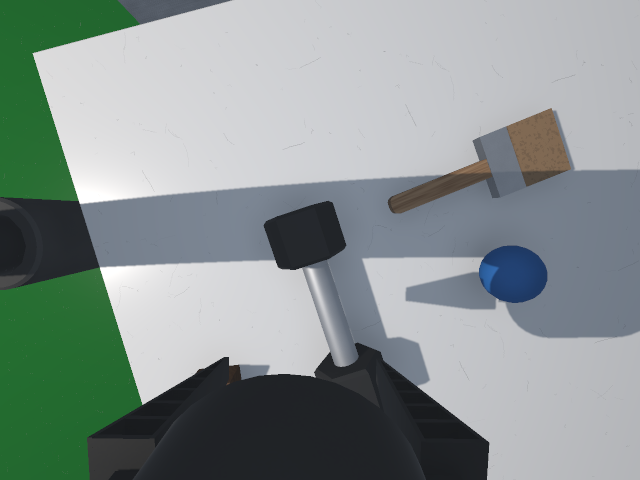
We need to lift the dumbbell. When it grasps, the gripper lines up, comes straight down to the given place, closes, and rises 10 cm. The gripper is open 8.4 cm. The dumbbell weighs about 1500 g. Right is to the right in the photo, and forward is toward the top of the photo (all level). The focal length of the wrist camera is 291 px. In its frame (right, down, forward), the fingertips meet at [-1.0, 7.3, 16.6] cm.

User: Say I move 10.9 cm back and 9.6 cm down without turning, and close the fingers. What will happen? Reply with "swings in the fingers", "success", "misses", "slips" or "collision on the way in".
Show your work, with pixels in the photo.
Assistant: Open fingertips: [264, 424] and [354, 425]
Their height above the table: 3.8 cm
Way in: clear.
Between the pads: nothing. They close 0.2 cm to the side of it.
Answer: misses

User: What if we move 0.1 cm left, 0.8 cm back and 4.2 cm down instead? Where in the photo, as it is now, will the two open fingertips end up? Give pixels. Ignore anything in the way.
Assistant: [246, 347] and [363, 348]

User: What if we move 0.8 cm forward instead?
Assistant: [228, 354] and [376, 356]
